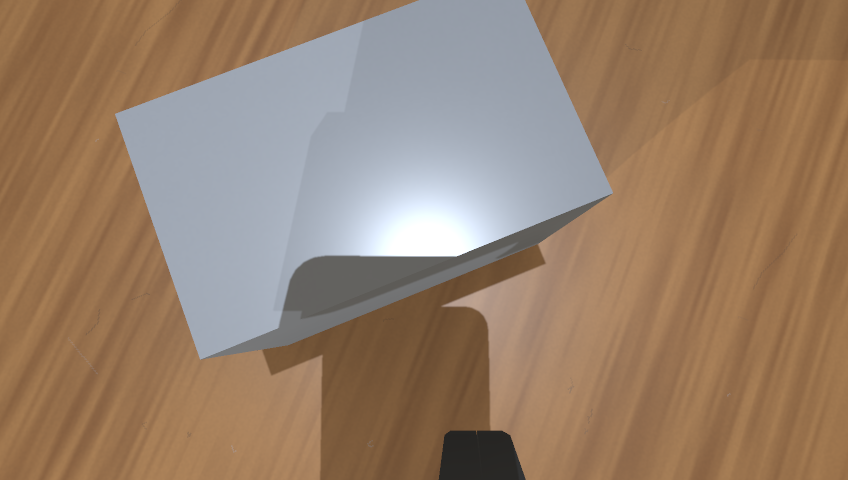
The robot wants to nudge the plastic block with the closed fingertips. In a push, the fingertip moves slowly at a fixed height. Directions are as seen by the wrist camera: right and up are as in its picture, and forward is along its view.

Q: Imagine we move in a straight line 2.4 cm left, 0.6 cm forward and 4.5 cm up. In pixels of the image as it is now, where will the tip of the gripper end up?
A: (345, 184)

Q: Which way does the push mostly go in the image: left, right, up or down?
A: up

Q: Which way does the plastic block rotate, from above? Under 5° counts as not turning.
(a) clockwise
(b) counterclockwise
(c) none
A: a

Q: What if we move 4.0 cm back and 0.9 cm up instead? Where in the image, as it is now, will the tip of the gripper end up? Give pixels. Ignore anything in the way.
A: (507, 478)
